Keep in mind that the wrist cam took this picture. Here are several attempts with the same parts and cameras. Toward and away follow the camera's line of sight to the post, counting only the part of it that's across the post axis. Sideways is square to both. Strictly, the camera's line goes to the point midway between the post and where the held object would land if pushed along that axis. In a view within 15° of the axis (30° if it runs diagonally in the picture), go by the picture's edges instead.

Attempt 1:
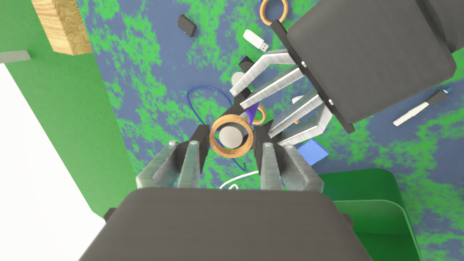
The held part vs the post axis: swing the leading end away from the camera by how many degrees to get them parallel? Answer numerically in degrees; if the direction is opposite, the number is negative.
-7
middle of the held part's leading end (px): (231, 134)
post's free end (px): (230, 137)
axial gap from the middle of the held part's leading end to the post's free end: 5.9 mm

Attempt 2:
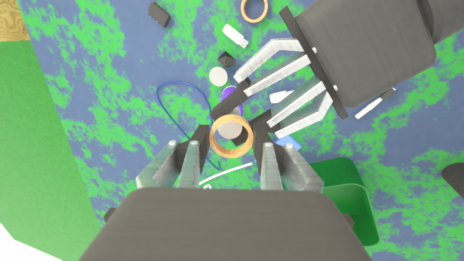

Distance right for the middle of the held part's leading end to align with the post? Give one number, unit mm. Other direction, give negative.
-1.7

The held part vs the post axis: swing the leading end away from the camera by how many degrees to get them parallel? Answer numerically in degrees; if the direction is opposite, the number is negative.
0
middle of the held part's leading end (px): (231, 134)
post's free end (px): (229, 127)

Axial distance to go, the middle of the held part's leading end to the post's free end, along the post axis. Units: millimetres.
Hard to tell at this size: about 0 to 14 mm. A closer look would help.

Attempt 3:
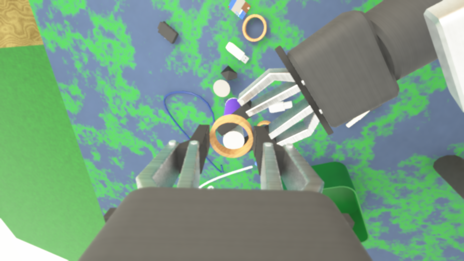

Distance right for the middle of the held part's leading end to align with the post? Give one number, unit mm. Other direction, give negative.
1.6

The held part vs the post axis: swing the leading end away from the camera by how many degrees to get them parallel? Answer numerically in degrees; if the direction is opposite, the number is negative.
3
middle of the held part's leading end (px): (232, 134)
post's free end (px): (233, 141)

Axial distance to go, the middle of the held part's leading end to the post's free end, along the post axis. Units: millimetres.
Hard to tell at this size: about 19 to 42 mm. A closer look would help.

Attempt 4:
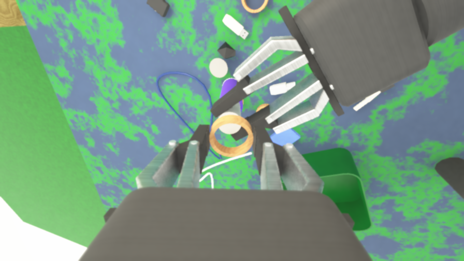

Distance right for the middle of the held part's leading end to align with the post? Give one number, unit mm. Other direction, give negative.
-2.2

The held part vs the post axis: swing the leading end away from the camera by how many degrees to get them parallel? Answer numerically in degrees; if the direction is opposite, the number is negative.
4
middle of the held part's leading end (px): (231, 133)
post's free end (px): (229, 123)
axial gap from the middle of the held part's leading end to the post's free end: 12.1 mm

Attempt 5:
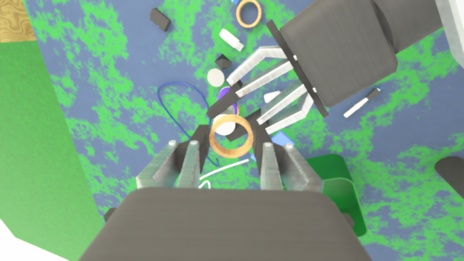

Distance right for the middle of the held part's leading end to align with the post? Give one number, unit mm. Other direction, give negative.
-8.3

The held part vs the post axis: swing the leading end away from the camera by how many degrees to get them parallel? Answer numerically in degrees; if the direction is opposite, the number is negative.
0
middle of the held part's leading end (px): (231, 134)
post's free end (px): (224, 124)

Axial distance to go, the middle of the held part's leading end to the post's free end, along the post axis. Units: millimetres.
Hard to tell at this size: about 16 to 38 mm. A closer look would help.
